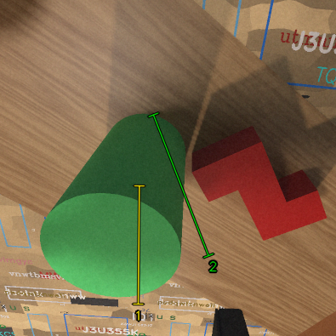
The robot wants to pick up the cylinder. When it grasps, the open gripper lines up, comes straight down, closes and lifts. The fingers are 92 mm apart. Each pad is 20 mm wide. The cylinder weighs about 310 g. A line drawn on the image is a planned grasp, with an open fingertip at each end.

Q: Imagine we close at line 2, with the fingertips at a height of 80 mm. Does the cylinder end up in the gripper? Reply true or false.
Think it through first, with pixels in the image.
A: Open fingertips: [153, 114] and [208, 255]
Way in: clear.
The fingers overlap it by 29 mm from their tips.
They meet a corner or a slope.
That's too steep for friction to hold.
Answer: false
